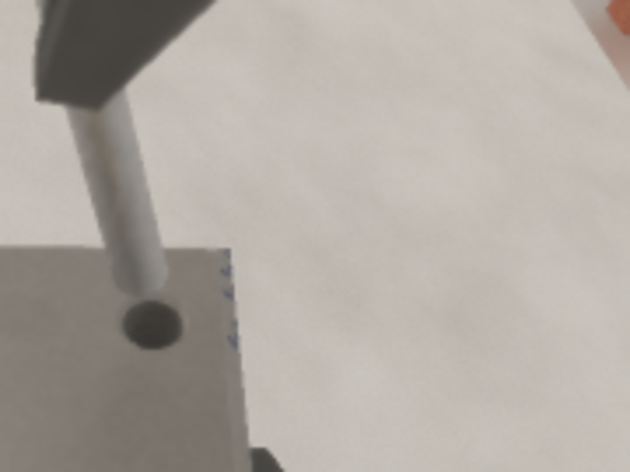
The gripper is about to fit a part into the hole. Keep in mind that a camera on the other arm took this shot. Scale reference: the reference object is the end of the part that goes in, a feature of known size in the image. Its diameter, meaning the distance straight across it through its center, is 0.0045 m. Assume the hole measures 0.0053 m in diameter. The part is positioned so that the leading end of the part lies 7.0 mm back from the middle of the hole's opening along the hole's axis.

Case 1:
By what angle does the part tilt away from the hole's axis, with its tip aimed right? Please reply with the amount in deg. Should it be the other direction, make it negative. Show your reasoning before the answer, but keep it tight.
Tip at (141, 277)
10 mm back along its center line: (119, 191)
If it were straight, that would be at (146, 192)
The difference has a component of 27.5 px left
At about 13.26 px/mm, that's 27.5 / 13.26 = 2.1 mm
Its back end leans asin(2.1 / 10) = 12° that way, so its tip points right
So: 12
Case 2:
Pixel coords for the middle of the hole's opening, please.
(153, 321)
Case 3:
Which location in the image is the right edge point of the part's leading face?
(168, 275)
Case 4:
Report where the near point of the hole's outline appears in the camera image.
(151, 346)
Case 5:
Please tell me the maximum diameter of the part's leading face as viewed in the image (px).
55 px
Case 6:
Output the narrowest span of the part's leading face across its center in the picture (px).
41 px
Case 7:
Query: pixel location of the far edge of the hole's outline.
(154, 297)
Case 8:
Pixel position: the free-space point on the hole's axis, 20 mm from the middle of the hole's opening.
(165, 156)
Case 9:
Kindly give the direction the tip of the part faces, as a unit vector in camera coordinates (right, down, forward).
[0.19, 0.72, 0.67]
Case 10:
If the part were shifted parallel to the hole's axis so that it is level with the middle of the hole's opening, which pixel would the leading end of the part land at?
(138, 329)
